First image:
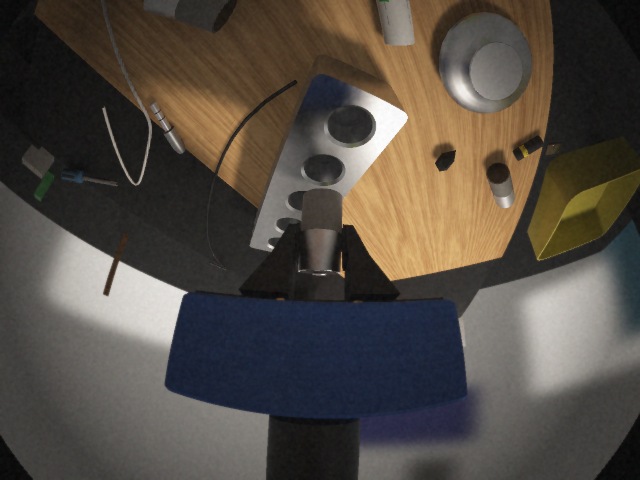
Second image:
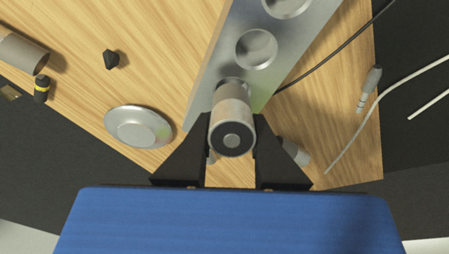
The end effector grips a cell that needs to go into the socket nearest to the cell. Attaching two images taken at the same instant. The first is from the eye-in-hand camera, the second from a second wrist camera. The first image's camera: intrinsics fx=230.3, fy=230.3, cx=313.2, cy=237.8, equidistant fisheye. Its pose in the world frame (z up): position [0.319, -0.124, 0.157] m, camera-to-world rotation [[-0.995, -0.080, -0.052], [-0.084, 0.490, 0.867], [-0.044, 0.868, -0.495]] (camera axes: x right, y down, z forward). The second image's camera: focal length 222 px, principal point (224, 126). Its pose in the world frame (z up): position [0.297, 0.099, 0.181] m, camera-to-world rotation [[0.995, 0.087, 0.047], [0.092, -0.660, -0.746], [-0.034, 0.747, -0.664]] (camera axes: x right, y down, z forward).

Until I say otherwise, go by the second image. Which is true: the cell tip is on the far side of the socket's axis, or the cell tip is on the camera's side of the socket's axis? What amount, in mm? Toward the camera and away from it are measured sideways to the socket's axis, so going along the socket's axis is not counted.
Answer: 7.3 mm to the camera's side
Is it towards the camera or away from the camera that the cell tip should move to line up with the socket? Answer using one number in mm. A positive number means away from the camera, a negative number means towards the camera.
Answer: 7.3
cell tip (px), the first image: (322, 196)
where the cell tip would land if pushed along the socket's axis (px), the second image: (231, 85)
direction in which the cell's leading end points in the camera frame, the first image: [0.05, -0.97, 0.24]
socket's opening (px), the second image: (231, 92)
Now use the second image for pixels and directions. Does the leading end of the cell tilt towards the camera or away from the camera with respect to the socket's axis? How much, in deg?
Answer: 16° away
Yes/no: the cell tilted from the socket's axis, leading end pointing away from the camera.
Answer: yes
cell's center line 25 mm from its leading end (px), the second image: (231, 116)
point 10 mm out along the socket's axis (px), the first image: (322, 181)
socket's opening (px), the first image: (323, 171)
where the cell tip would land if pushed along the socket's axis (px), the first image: (323, 178)
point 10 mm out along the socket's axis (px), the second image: (231, 100)
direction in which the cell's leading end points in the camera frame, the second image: [0.02, -0.54, 0.84]
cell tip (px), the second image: (231, 99)
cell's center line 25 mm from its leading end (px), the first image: (321, 232)
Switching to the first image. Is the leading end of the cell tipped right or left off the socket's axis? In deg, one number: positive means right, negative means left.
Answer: 1
